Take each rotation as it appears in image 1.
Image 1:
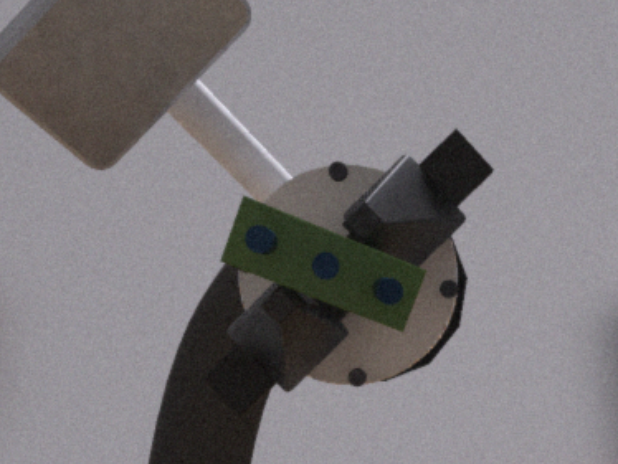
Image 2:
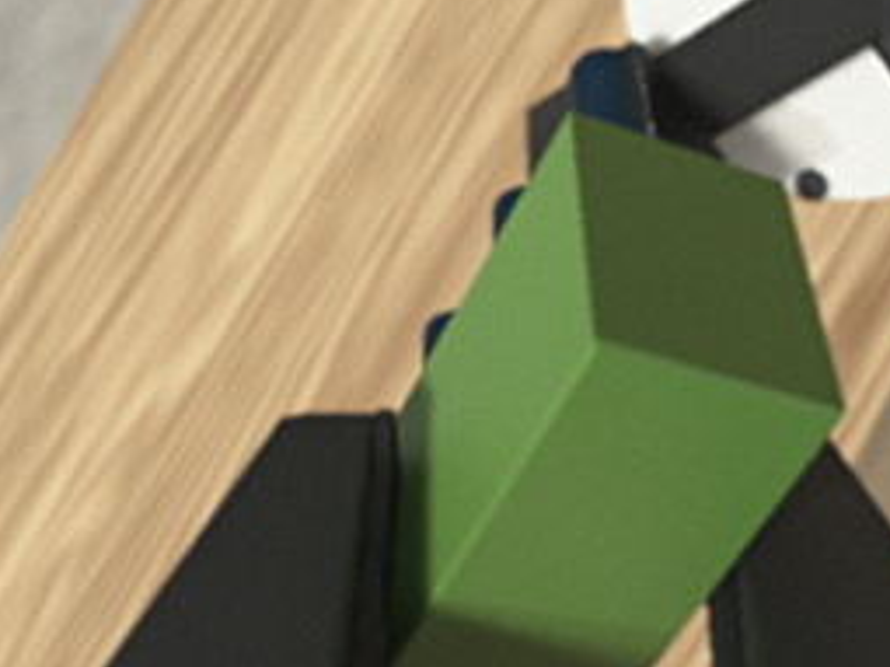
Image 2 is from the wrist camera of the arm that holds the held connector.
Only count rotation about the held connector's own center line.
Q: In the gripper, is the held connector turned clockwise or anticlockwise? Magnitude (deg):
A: anticlockwise, 24.5 degrees
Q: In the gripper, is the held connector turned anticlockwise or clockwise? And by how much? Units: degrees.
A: anticlockwise, 24.5 degrees
